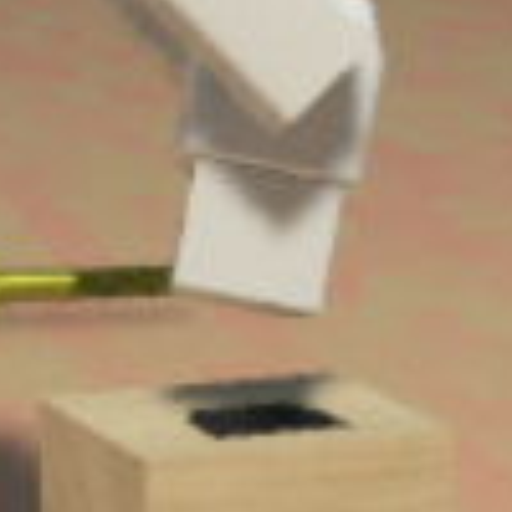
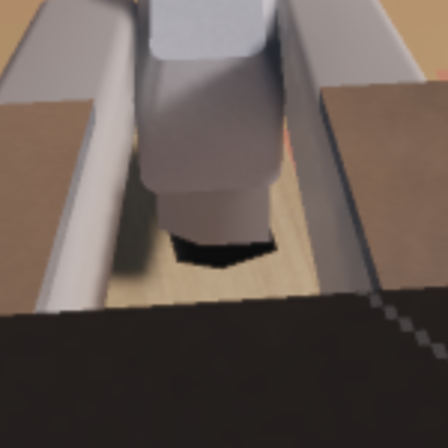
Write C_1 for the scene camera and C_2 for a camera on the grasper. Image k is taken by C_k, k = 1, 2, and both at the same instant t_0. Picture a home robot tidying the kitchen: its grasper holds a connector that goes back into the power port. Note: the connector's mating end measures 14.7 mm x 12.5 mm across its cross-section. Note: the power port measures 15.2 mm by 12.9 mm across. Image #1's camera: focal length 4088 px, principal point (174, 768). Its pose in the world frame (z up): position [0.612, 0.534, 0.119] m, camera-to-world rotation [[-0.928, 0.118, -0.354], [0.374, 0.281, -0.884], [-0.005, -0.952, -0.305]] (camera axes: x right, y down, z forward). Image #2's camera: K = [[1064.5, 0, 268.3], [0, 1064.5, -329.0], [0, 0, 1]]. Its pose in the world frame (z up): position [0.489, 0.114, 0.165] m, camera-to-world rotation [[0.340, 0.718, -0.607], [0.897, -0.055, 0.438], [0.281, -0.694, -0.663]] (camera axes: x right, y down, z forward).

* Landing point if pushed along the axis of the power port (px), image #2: (190, 218)
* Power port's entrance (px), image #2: (212, 203)

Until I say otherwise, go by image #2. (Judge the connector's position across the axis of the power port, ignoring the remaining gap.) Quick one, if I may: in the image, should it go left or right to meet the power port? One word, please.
right
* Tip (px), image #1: (239, 303)
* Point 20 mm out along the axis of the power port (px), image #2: (255, 139)
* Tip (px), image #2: (212, 184)

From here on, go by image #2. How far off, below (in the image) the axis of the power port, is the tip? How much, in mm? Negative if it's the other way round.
2.1

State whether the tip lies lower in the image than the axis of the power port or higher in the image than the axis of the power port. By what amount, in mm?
Lower, 2.1 mm

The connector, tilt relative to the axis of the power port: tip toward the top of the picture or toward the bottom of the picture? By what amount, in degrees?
Down, 11°
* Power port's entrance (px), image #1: (261, 419)
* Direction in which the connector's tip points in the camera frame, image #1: [-0.19, 0.98, 0.03]

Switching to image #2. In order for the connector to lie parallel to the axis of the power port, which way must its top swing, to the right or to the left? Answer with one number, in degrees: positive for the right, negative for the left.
15
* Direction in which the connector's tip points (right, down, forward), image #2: [-0.01, 0.85, 0.53]

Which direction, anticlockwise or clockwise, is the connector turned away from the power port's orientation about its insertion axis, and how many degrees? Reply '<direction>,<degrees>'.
clockwise,19

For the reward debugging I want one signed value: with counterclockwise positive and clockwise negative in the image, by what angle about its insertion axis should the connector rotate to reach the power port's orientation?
19°
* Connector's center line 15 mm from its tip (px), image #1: (267, 156)
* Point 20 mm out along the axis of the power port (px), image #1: (261, 222)
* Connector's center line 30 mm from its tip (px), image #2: (207, 12)
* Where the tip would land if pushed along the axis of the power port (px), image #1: (239, 413)

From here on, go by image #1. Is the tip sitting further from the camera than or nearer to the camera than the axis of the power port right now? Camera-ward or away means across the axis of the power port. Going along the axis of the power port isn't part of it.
Further
